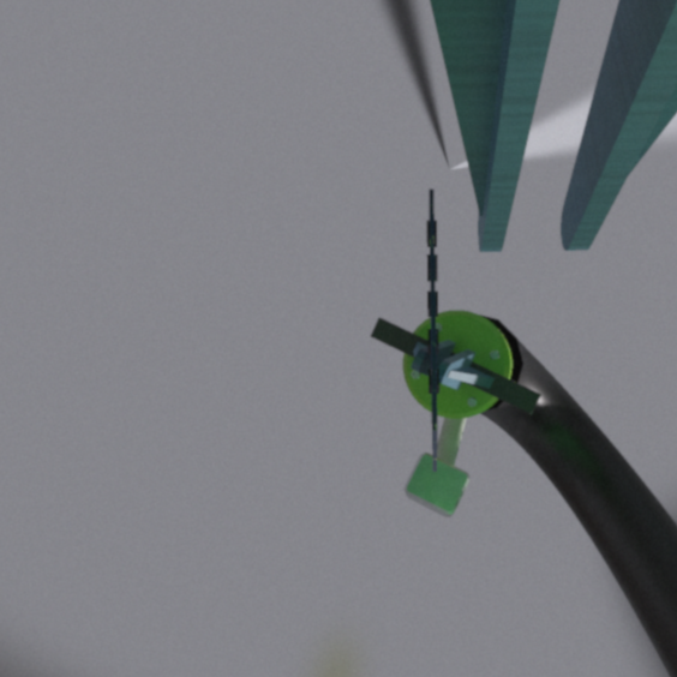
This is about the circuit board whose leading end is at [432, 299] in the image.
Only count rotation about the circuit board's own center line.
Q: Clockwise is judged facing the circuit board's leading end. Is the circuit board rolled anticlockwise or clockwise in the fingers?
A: anticlockwise
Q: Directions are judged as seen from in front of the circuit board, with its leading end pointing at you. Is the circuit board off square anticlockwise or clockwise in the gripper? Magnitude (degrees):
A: anticlockwise, 27.9°
